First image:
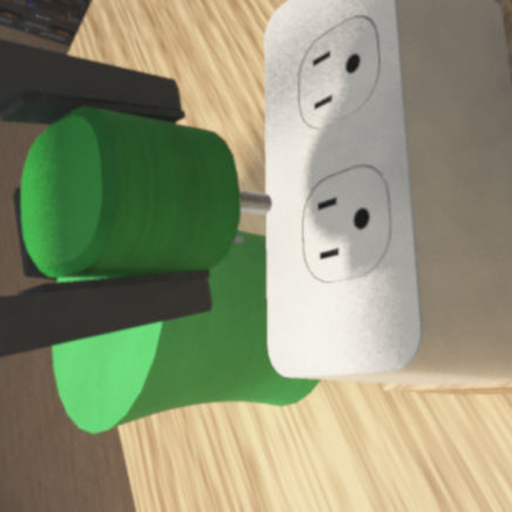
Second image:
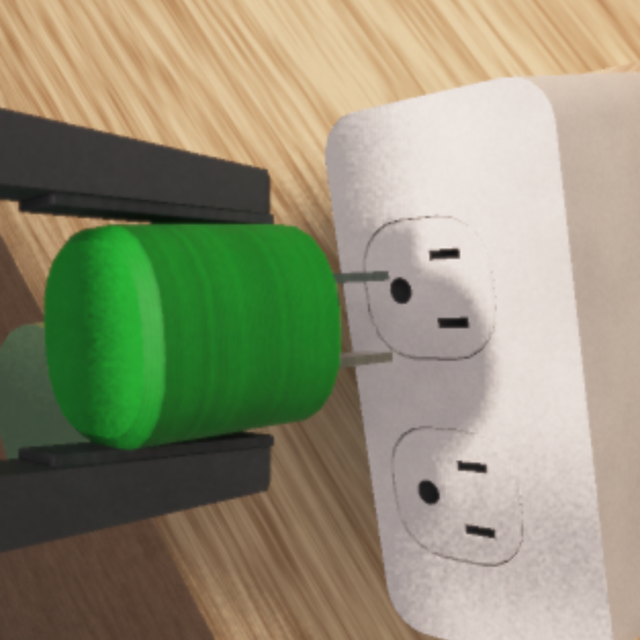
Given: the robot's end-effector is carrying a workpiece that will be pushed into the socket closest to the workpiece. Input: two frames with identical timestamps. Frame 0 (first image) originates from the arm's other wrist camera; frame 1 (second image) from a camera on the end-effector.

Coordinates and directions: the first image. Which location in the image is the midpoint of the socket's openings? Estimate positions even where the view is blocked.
[343, 224]
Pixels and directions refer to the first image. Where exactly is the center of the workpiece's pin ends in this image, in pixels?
[247, 210]
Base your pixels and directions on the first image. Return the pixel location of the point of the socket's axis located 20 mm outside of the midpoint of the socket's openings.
[278, 209]
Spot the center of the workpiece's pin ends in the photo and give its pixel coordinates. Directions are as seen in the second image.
[356, 316]
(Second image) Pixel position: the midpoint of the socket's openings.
[425, 289]
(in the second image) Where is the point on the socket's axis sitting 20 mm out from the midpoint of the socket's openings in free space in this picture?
[356, 310]
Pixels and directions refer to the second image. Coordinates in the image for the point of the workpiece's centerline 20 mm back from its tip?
[258, 324]
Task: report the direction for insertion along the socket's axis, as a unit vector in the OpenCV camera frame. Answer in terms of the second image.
[0.70, -0.21, 0.68]
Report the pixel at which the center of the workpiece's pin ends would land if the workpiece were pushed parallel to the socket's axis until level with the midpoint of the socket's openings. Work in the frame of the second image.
[446, 288]
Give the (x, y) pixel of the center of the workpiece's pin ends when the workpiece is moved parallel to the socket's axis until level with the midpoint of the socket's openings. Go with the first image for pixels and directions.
[329, 228]
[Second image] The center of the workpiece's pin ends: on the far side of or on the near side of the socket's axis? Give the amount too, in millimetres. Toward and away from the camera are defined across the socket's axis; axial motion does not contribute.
4 mm to the near side
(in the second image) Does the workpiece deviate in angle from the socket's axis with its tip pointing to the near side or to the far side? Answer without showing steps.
near side
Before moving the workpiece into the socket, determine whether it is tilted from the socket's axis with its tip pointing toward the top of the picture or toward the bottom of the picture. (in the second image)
down
